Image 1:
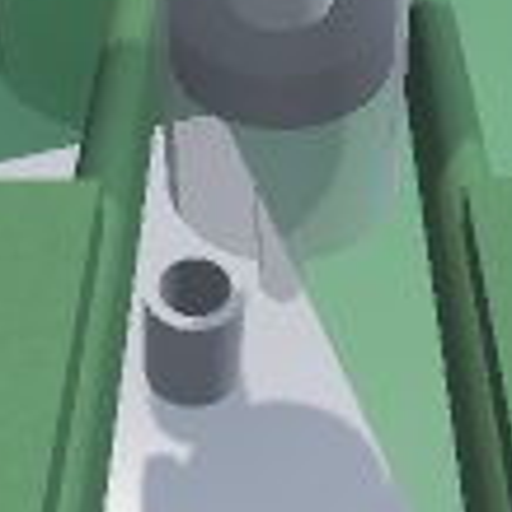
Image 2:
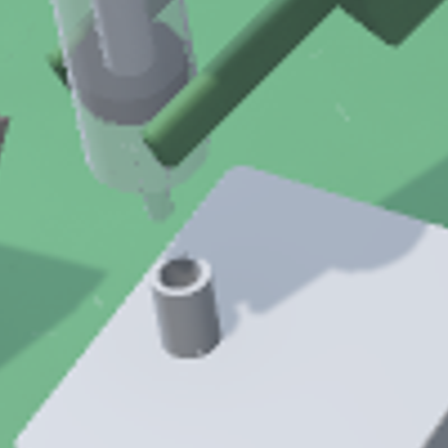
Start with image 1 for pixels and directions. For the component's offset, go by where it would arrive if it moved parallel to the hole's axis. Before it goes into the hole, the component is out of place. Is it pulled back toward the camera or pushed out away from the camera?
Pulled back
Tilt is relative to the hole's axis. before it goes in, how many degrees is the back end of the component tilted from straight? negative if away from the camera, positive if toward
-3°
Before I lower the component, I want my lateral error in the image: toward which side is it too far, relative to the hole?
The right.
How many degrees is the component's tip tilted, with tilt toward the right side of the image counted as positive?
4°
